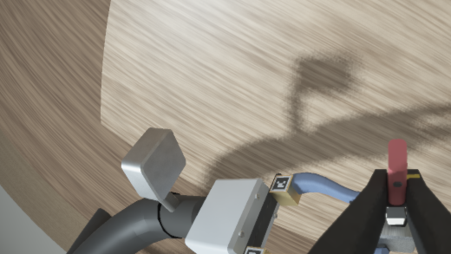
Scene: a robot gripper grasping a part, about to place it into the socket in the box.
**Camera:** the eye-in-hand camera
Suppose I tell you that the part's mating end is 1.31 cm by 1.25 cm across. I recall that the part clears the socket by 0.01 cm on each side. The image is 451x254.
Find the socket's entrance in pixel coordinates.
(398, 218)
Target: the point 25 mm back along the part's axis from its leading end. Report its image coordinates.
(396, 195)
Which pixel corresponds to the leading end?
(395, 215)
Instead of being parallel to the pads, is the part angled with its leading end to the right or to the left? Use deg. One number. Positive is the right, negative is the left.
-1
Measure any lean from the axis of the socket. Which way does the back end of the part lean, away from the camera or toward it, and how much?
Toward the camera, 6 degrees.
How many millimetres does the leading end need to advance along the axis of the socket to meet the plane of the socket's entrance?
5 mm
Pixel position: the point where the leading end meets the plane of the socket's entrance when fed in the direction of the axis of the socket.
(395, 220)
